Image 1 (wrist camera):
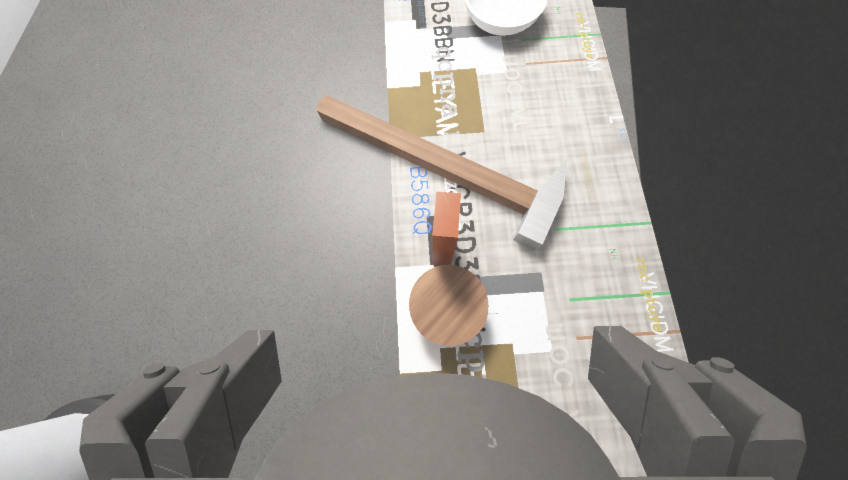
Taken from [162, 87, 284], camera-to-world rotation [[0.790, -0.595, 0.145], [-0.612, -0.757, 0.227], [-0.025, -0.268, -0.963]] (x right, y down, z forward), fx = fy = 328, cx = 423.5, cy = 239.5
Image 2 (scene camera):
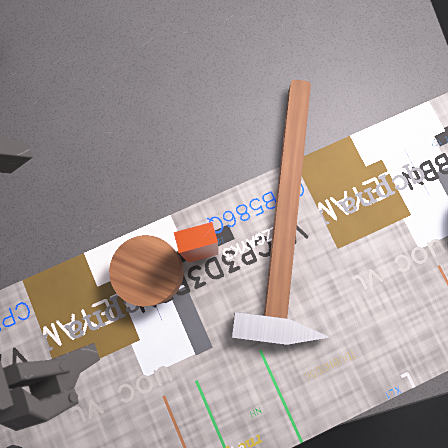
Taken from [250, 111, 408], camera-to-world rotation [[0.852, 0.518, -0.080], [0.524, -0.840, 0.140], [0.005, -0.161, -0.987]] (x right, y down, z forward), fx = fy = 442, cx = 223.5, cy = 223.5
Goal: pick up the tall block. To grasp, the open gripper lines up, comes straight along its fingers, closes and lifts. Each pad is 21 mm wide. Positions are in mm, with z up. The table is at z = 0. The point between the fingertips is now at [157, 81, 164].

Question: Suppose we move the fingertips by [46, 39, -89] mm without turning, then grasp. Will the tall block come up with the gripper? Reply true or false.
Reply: true

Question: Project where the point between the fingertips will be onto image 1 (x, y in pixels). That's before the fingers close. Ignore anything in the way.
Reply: [450, 250]

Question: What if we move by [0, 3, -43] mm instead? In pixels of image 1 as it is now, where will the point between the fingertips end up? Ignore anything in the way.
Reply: [428, 342]

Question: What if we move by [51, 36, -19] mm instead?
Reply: [473, 211]
